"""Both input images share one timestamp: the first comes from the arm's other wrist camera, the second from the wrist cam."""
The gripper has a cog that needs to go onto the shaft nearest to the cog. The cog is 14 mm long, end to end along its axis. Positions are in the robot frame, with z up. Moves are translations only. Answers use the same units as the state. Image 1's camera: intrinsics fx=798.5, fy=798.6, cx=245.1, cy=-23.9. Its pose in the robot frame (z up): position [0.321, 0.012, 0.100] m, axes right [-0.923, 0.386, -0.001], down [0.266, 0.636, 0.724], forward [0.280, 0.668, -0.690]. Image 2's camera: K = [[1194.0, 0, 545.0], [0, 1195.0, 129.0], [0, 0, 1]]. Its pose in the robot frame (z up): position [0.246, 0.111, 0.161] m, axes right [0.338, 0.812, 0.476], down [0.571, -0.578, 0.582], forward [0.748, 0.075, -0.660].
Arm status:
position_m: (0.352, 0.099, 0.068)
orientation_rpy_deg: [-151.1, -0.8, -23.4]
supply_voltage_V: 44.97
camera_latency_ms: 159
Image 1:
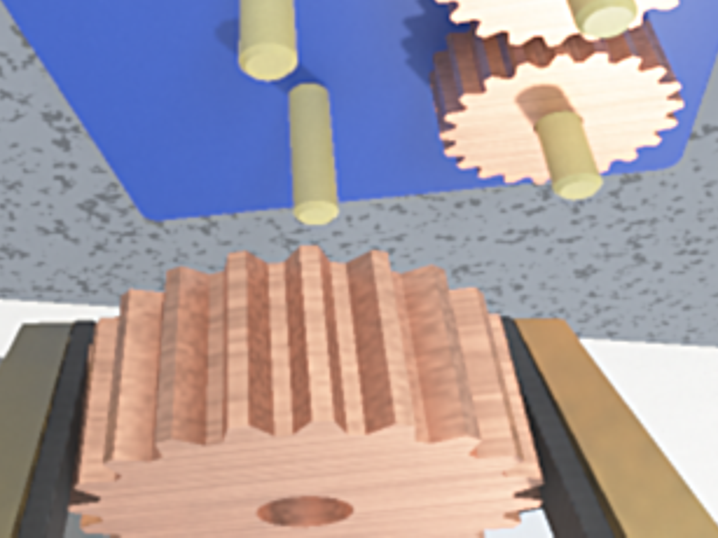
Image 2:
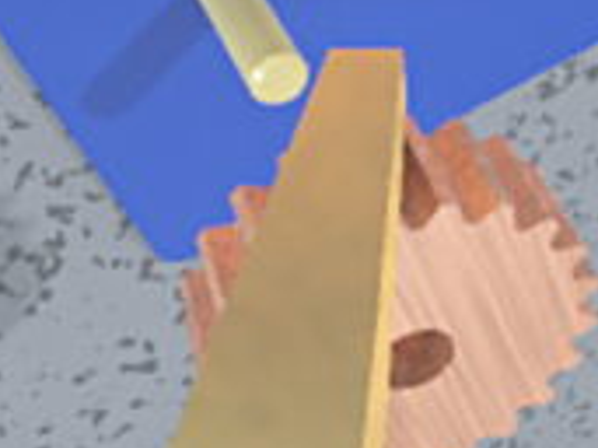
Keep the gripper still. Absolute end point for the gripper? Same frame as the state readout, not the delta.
(0.352, 0.099, 0.068)
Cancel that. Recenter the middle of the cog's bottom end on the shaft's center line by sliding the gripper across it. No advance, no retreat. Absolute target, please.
(0.355, 0.100, 0.068)
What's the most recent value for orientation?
[-151.1, -0.8, -23.4]
